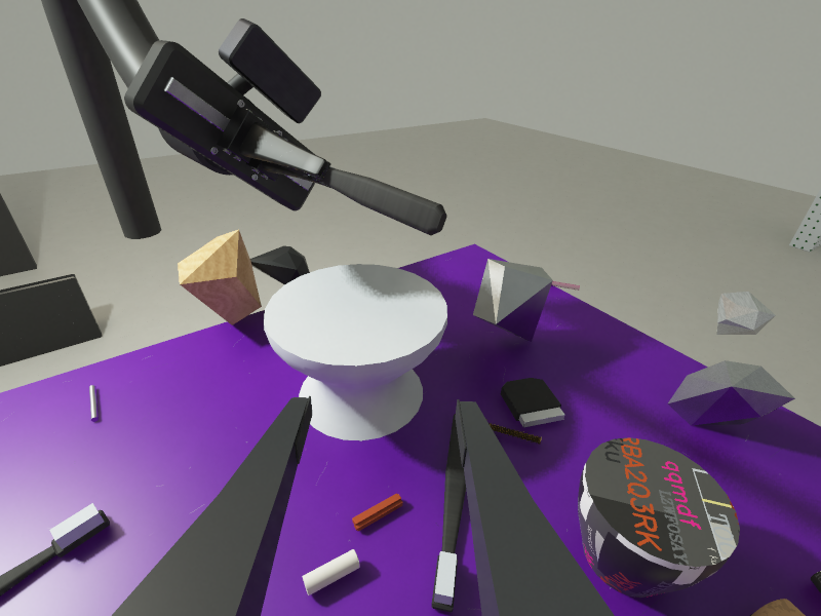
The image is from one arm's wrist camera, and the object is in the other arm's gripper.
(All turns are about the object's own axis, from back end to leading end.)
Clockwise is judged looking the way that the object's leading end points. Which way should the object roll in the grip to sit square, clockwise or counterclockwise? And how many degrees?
Counterclockwise, 17 degrees

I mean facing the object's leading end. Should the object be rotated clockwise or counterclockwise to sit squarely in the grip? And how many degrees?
Clockwise, 17 degrees

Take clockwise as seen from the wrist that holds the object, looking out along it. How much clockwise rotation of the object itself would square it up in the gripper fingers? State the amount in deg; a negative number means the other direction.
-17

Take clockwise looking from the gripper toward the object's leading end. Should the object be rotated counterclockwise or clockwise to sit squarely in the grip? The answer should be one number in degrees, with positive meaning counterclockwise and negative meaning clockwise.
17
